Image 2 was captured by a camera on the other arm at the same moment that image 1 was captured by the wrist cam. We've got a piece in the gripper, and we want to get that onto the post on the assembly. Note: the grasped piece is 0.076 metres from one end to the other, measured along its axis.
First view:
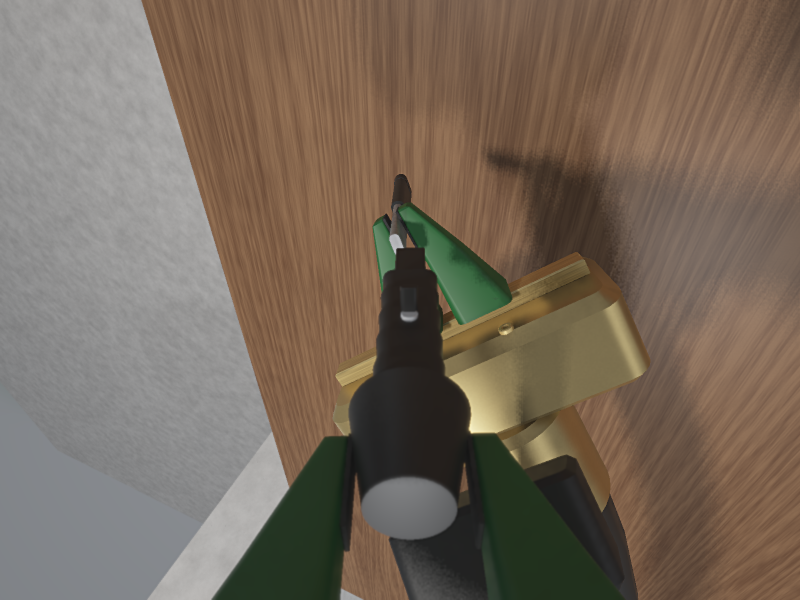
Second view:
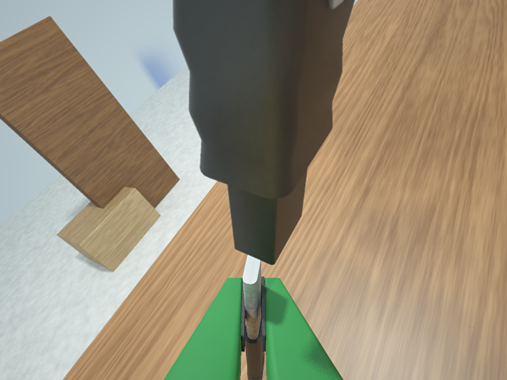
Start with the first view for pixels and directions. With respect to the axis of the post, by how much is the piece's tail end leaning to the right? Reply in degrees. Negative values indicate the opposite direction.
0.6
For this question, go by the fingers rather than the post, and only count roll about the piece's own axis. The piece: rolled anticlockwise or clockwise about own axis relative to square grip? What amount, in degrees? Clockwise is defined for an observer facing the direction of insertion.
clockwise, 0.1°
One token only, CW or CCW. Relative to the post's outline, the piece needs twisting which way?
CCW
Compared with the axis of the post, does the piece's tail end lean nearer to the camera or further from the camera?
further
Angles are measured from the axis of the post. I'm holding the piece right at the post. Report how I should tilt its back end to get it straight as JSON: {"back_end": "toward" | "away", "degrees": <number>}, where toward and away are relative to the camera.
{"back_end": "toward", "degrees": 1.6}
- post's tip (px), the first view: (397, 246)
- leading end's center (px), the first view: (410, 268)
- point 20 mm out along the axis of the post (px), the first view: (394, 276)
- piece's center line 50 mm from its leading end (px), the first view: (409, 390)
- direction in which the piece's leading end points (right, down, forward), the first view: [0.02, -0.52, 0.85]
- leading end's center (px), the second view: (269, 231)
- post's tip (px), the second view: (252, 267)
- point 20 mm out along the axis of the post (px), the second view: (249, 203)
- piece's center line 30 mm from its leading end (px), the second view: (272, 70)
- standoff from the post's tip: 14.8 mm
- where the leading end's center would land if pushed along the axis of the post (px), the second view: (268, 275)
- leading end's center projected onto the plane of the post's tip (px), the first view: (411, 247)
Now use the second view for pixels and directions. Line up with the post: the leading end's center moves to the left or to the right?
left
